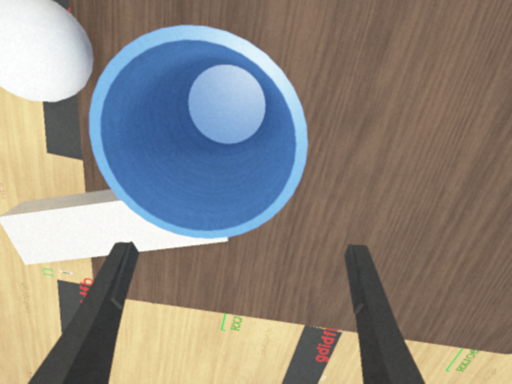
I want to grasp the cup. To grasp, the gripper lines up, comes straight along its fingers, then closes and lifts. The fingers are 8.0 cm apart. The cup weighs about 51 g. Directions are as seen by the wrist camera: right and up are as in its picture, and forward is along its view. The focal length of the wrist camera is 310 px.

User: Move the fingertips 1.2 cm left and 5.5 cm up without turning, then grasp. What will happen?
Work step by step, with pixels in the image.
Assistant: Open fingertips: (104, 102) and (313, 102)
Their height above the table: 5.5 cm
Way in: clear.
The fingers overlap it by 2.9 cm from their tips.
Width at the pads: 6.7 cm
Once gripped, the pads press on it about 10° from head-on.
Weight: about 51 g
Center of mass: (217, 119)
The pads can hold that.
Answer: It's held firmly, and lifts cleanly.
